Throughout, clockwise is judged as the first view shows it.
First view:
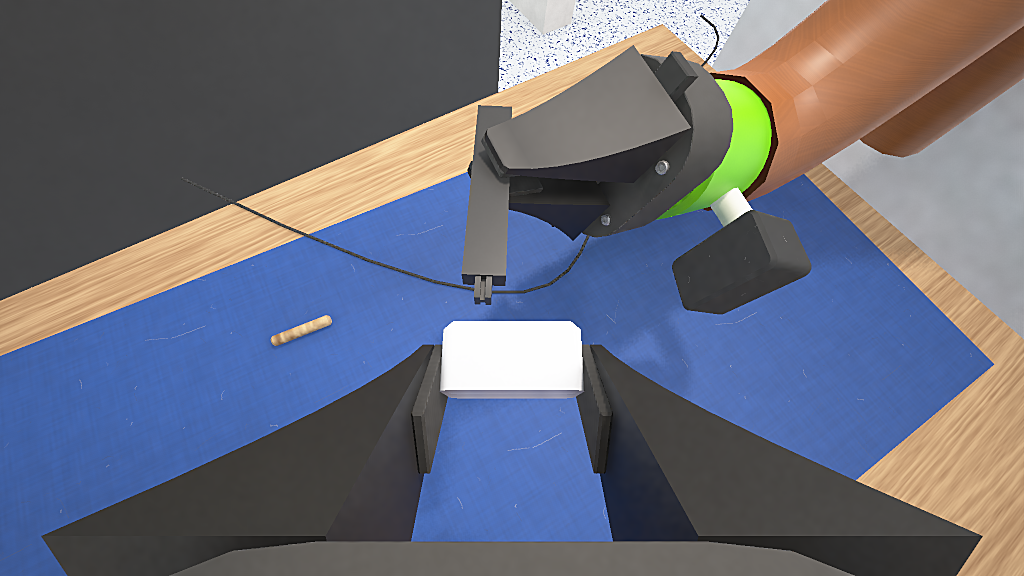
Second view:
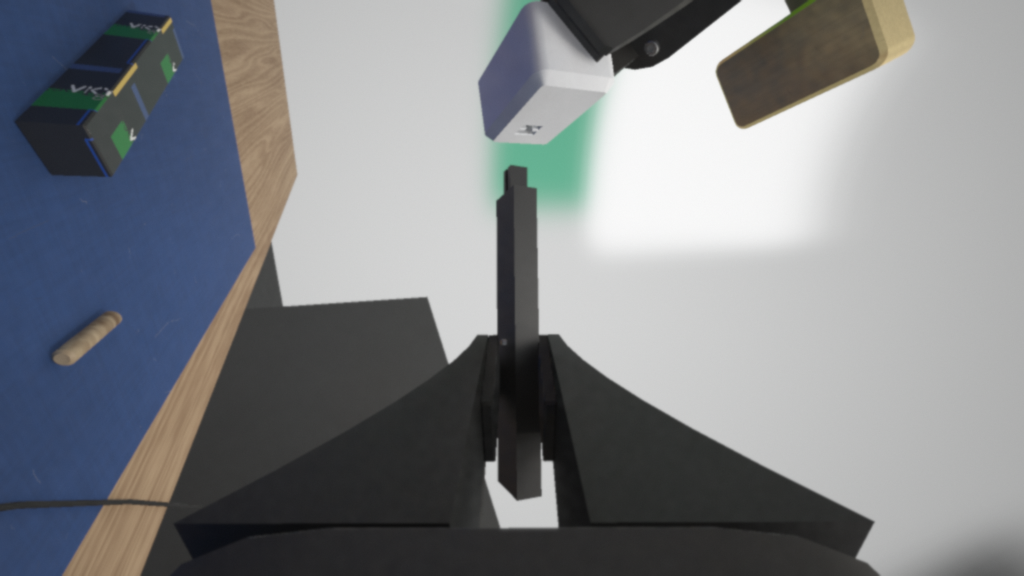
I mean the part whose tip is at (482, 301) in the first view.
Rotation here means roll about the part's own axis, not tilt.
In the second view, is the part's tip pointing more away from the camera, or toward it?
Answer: away

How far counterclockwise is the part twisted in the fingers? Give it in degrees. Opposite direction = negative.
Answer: 22.9

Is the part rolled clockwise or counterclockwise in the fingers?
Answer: counterclockwise
